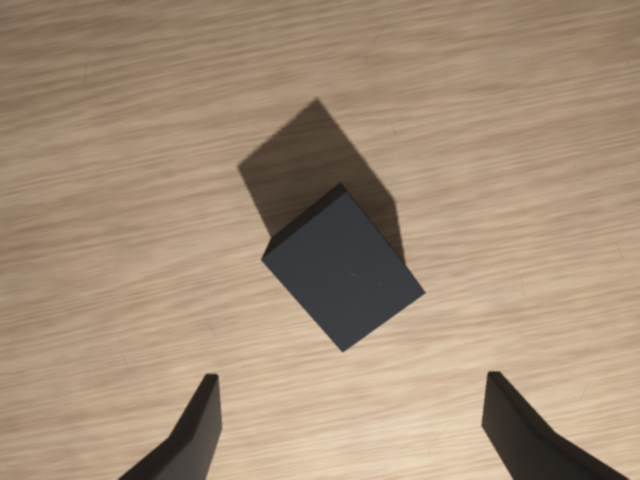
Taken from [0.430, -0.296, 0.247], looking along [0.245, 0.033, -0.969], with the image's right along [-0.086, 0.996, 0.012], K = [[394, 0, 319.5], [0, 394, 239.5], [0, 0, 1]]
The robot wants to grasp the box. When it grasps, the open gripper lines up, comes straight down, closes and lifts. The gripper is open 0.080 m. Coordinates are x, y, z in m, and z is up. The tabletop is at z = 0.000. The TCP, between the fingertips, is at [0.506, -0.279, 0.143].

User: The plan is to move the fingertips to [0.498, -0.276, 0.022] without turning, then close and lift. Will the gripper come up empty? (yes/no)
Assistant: yes

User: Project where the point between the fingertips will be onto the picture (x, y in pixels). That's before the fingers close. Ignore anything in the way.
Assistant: [339, 260]

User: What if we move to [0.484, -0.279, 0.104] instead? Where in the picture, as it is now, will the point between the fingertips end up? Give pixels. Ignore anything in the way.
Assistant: [349, 288]

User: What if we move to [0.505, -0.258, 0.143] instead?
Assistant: [419, 402]

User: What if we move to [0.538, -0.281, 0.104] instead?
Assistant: [330, 406]

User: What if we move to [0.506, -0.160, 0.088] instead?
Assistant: [601, 339]
